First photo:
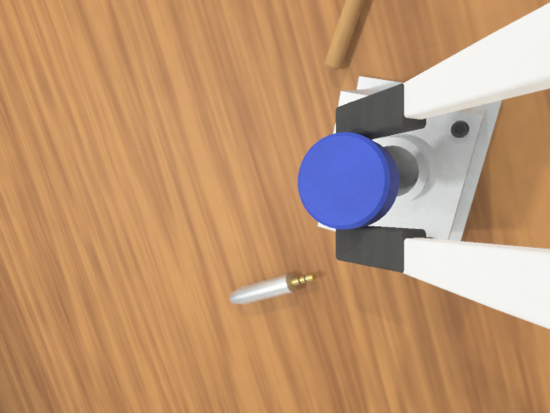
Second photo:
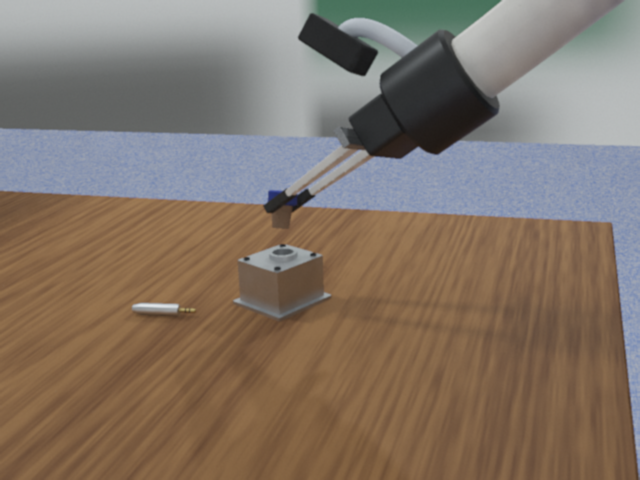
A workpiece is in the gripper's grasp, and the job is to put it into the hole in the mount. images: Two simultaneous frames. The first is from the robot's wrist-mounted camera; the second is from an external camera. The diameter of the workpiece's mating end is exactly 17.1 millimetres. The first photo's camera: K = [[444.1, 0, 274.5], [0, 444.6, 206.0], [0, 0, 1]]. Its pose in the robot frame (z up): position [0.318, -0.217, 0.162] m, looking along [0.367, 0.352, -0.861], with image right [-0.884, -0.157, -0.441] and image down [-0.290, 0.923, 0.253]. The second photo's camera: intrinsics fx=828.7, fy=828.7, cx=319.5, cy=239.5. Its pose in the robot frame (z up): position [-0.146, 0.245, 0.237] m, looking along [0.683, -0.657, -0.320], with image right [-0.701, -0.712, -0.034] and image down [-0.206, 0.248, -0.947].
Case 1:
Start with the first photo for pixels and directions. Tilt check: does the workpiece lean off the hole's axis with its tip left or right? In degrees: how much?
Right, 3 degrees

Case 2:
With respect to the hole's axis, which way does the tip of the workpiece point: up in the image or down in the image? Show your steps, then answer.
Tip at (374, 185)
30 mm back along its center line: (340, 180)
If it were straight, that would be at (344, 211)
The difference has a component of 29.3 px up in the image
At about 3.93 px/mm, that's 29.3 / 3.93 = 7.5 mm
Its back end leans asin(7.5 / 30) = 14° that way, so its tip points down in the image
Final answer: Down
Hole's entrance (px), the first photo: (391, 171)
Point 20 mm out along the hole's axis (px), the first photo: (377, 183)
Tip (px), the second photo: (280, 227)
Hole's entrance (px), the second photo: (283, 251)
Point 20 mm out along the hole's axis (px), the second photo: (281, 228)
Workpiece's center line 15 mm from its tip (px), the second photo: (281, 209)
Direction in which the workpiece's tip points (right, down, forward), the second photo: [-0.07, 0.99, 0.09]
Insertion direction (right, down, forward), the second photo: [0.03, 0.95, 0.32]
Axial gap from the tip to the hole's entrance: 20.8 mm
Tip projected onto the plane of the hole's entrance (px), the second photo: (281, 251)
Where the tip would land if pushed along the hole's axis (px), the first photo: (389, 172)

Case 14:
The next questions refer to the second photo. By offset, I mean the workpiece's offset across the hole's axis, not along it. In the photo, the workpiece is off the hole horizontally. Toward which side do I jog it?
The right side

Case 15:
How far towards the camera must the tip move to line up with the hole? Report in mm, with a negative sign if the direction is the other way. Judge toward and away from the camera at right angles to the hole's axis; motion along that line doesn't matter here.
0.1
